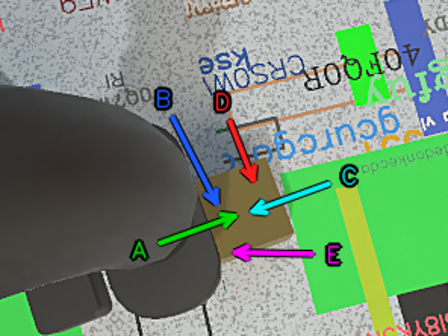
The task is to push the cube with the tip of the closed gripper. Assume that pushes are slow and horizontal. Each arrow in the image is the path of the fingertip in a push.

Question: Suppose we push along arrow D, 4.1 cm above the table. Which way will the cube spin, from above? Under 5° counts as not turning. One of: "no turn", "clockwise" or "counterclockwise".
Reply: clockwise

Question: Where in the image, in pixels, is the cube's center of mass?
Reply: [241, 213]
